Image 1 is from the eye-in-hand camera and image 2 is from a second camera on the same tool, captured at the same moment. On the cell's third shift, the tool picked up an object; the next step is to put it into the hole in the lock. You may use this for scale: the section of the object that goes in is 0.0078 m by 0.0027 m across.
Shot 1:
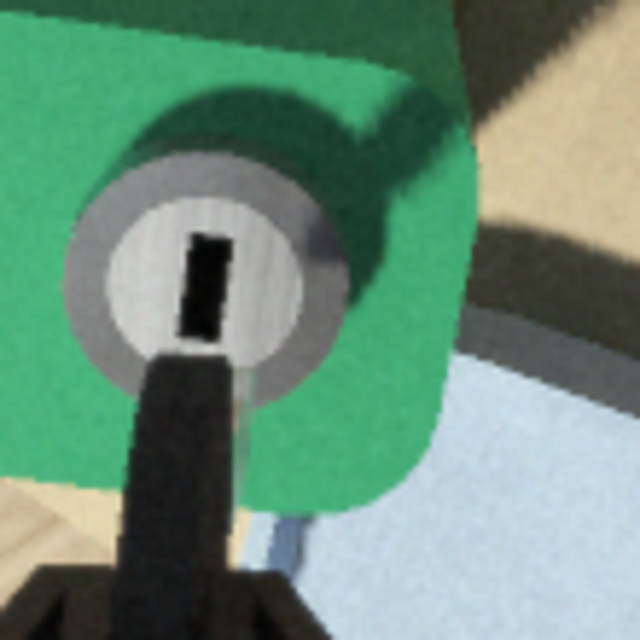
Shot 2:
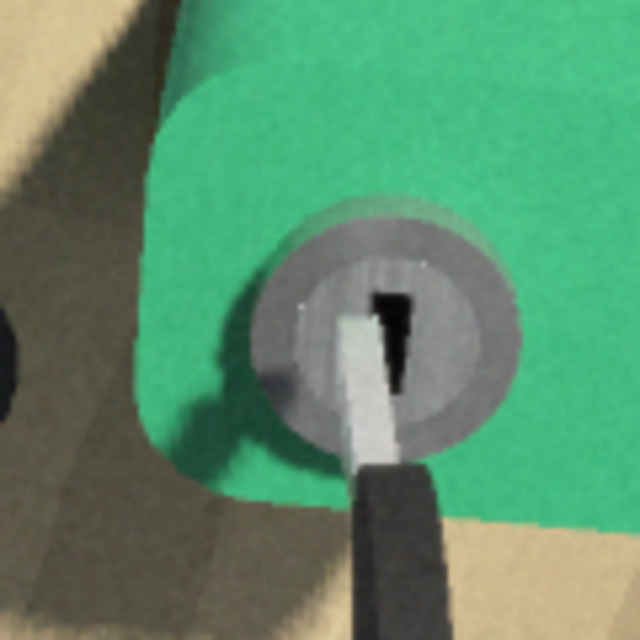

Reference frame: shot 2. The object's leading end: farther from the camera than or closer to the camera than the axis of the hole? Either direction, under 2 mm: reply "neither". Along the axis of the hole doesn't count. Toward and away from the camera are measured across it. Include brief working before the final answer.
Shot 2: tip at [355, 341], hole at [387, 343]
Shot 1: tip at [234, 390], hole at [204, 288]
Let g be the gap along the axis, d the offset away from shot 2's camera, and s the offset to the right in shot 2
s ≈ -2.3 mm
In shot 2 it looks -0.2 mm out along the axis: 0.42 g + 0.91 d + 0.01 s = -0.2
In shot 1 it looks 6.7 mm out along the axis: 0.38 g - 0.92 d + 0.12 s = 6.7
Solving: g = 8.4 mm, d = -4.1 mm
So: Closer
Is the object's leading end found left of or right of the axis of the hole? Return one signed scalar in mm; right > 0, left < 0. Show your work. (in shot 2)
Tip at [355, 341], hole at [387, 343]
Gap along the axis ≈ 8.4 mm
Pushed straight in, it lands at [354, 294]
Its miss has a component of 31.0 px left
Scale that way ≈ 13.49 px/mm
Offset = 31.0 / 13.49 = 2.3 mm
So: -2.3
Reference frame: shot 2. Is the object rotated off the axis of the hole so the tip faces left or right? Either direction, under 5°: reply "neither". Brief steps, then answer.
Tip at [355, 341]
30 mm back along its center line: [386, 607]
If it were straight, that would be at [361, 556]
The difference has a component of 22.7 px right
At about 16.86 px/mm, that's 22.7 / 16.86 = 1.3 mm
Its back end leans asin(1.3 / 30) = 2° that way, so its tip points left
So: neither
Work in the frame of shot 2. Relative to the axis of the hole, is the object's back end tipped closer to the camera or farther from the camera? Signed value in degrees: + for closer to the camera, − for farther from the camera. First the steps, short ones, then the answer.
If it were straight, the object would be seen about 25° from end-on
It's seen about 32° from end-on
Its back end leans 32 - 25 = 7° farther from the camera, so its tip points closer to the camera
So: -7
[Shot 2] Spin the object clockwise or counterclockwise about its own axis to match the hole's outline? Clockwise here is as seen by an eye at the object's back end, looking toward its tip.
Clockwise
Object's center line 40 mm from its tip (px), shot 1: [173, 621]
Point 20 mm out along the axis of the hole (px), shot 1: [190, 409]
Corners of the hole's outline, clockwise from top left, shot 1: [190, 231], [234, 237], [219, 344], [175, 338]
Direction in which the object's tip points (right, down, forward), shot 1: [0.08, -0.31, 0.95]
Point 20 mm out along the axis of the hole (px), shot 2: [394, 469]
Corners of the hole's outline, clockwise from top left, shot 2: [372, 290], [414, 295], [401, 394], [360, 390]
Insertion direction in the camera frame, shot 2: [-0.06, -0.52, 0.85]
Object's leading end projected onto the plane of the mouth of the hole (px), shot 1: [238, 341]
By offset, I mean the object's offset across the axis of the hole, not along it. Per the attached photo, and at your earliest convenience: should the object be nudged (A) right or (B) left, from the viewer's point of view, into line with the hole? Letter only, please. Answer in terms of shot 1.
B
